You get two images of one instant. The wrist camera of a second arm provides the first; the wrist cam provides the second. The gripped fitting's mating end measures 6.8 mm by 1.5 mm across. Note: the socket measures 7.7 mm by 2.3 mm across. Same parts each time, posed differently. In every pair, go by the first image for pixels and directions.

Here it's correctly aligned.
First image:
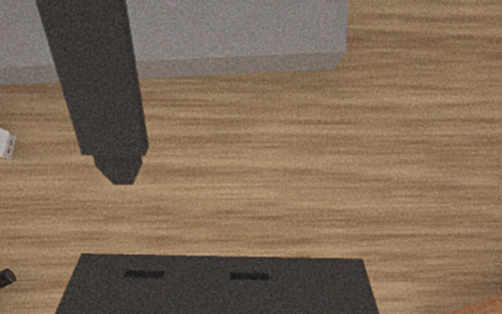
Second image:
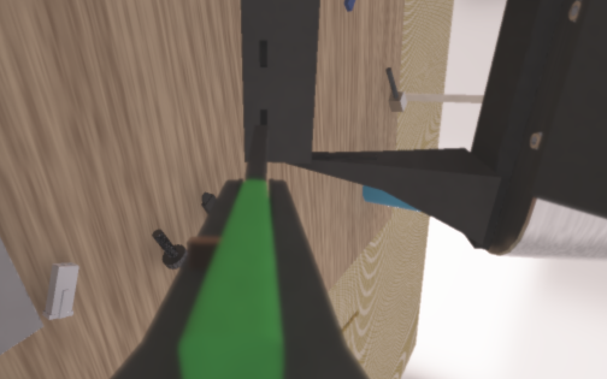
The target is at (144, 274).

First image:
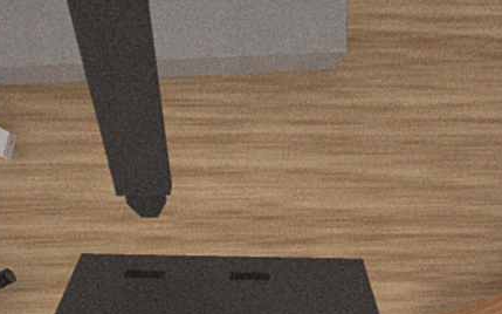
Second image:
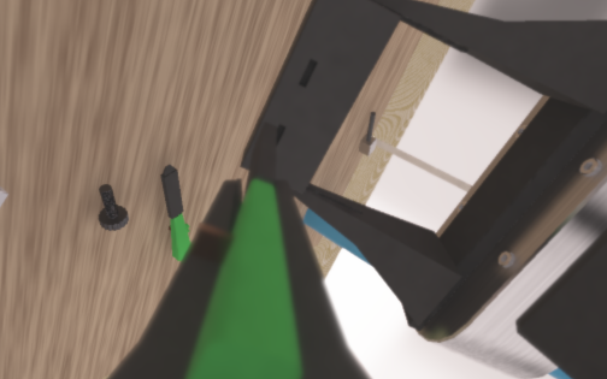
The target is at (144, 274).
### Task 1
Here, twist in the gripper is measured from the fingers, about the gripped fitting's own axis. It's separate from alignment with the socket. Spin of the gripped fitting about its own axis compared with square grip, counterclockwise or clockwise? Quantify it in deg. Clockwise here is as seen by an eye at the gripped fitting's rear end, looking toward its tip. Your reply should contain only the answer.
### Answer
Clockwise, 22 deg
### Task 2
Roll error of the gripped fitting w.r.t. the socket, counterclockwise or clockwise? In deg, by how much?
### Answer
Counterclockwise, 3 deg
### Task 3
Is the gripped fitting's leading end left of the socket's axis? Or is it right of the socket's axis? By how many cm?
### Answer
Right, 0.31 cm
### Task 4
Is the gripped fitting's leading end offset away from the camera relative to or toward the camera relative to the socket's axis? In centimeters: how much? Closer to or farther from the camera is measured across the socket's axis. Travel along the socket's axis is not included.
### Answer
Away, 0.40 cm
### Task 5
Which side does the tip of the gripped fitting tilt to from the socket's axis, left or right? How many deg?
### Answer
0 deg
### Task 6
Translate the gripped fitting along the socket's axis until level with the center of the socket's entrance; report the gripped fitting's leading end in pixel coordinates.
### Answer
(157, 259)

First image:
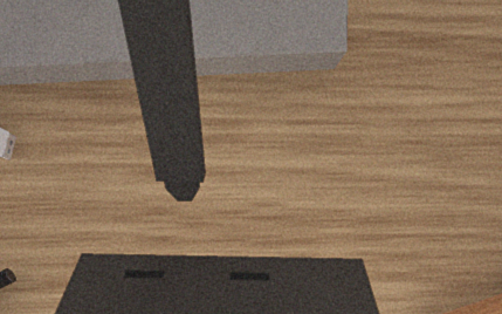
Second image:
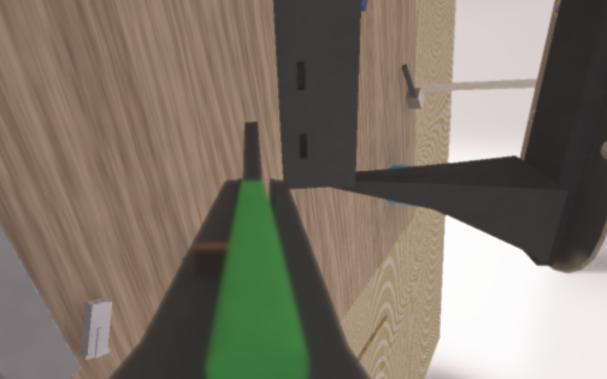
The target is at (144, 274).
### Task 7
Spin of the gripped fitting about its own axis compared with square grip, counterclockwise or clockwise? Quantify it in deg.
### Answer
0 deg
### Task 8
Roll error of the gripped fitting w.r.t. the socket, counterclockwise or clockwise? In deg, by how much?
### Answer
Clockwise, 4 deg
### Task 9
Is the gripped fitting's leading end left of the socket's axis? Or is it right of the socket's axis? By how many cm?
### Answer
Right, 1.01 cm
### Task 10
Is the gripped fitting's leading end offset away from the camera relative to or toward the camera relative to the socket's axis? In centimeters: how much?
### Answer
Away, 1.29 cm
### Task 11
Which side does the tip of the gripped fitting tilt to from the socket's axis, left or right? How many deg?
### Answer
Right, 3 deg
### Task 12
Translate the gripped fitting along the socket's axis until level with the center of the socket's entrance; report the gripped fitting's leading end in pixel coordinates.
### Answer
(187, 230)

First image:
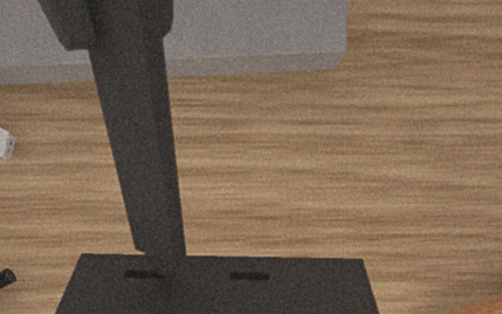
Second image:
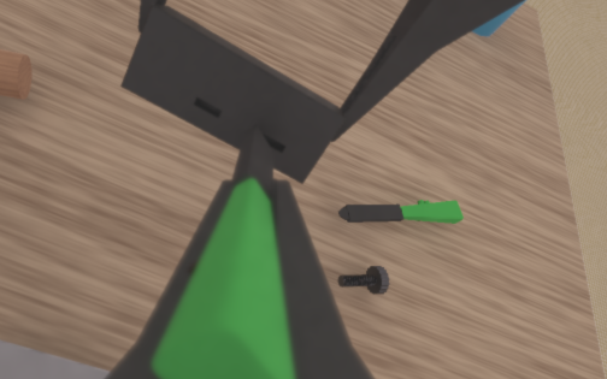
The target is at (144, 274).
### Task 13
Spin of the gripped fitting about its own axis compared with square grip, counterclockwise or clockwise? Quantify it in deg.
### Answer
Counterclockwise, 31 deg
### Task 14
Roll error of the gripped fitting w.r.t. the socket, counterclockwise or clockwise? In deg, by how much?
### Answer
Clockwise, 29 deg
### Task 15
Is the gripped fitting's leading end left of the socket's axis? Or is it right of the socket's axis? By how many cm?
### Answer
Right, 0.38 cm
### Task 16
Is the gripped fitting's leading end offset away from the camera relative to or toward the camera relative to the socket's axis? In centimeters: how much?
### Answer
Toward, 0.11 cm
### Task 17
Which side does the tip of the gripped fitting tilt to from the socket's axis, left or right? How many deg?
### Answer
0 deg
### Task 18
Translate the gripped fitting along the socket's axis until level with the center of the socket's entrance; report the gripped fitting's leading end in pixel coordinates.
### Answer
(164, 274)

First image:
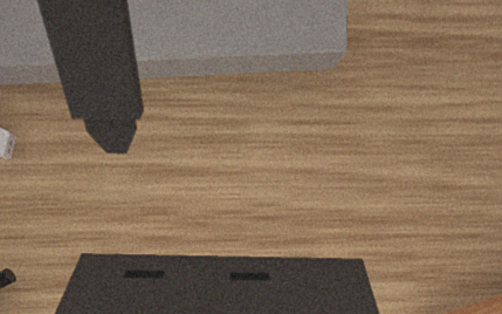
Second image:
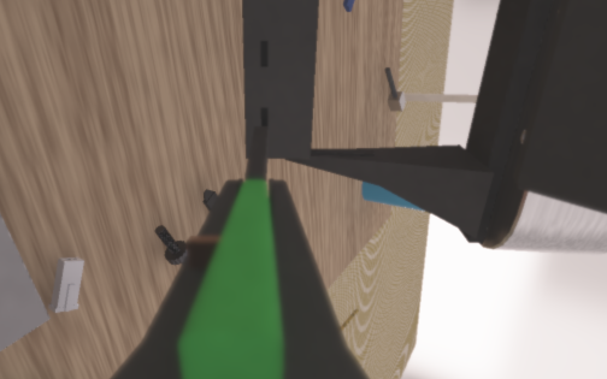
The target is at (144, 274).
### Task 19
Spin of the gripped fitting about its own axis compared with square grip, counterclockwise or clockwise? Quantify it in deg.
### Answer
0 deg
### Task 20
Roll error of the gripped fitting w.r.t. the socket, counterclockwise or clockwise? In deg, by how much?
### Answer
0 deg
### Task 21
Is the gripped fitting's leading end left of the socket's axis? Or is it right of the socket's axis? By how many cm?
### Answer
Right, 0.01 cm
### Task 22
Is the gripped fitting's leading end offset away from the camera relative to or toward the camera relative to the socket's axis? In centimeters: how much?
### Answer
Away, 0.01 cm
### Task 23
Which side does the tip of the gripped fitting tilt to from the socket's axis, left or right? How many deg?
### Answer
0 deg
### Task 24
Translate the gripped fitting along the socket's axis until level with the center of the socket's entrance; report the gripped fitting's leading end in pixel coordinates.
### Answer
(144, 273)
